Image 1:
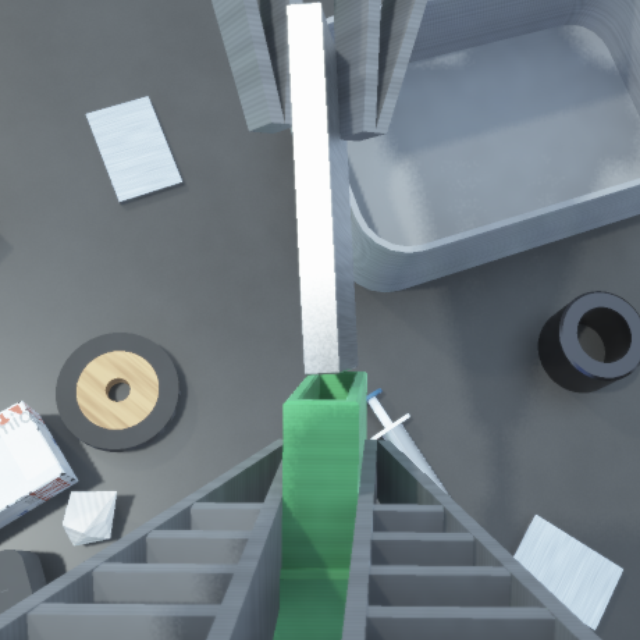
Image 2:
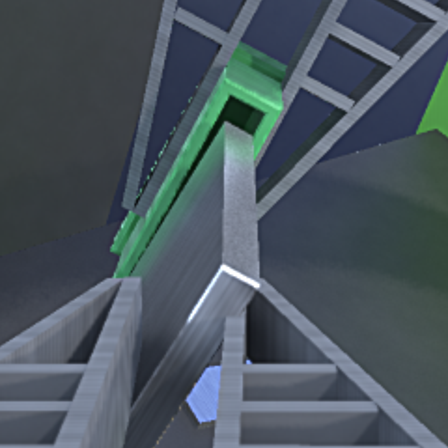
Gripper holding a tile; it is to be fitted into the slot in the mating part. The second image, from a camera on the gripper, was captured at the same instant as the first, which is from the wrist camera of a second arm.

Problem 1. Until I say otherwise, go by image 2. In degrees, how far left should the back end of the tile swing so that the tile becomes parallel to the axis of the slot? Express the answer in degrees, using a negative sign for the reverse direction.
2
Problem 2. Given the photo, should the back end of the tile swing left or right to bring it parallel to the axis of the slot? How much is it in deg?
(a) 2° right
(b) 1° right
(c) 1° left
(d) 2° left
d
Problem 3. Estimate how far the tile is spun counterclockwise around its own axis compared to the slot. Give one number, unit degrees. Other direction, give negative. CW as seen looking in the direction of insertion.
-2
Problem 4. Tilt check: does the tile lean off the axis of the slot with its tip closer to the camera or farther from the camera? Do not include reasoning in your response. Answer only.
Closer
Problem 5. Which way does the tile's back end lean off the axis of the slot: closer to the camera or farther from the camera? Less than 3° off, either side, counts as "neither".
Farther
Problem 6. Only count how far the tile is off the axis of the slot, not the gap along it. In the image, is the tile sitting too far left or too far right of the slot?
Left
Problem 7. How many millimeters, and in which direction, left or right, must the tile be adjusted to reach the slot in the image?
1 mm, right
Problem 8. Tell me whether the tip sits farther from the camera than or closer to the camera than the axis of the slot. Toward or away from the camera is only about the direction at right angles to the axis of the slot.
Farther
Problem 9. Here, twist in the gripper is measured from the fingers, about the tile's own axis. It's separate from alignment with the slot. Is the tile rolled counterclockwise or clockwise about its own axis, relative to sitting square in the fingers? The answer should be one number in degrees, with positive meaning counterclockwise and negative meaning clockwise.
-31
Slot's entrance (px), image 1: x=331, y=383
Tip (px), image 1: x=334, y=370
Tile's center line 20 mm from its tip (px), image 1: x=327, y=216
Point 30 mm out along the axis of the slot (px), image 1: x=333, y=145
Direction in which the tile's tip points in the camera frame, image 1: [0.05, 1.00, -0.06]
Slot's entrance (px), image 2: x=194, y=201
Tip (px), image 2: x=183, y=217
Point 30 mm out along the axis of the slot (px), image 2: x=178, y=281
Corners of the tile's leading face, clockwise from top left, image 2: x=225, y=120, x=252, y=135, x=143, y=310, x=116, y=296
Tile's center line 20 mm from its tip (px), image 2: x=176, y=286
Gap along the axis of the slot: 1 mm
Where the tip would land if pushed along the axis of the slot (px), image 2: x=184, y=214
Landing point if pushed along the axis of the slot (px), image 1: x=334, y=382
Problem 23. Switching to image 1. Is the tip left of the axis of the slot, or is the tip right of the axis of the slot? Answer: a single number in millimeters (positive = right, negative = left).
0
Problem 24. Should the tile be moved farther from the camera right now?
No
